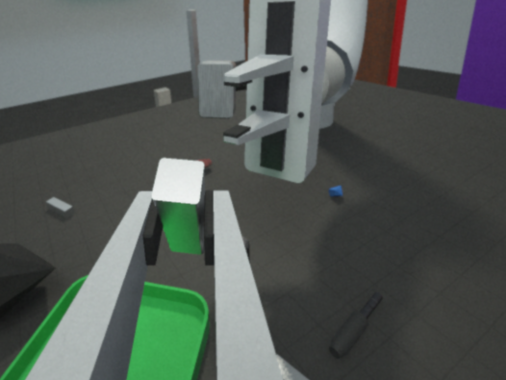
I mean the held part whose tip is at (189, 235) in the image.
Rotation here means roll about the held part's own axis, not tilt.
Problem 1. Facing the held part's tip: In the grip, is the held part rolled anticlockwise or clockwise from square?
Anticlockwise
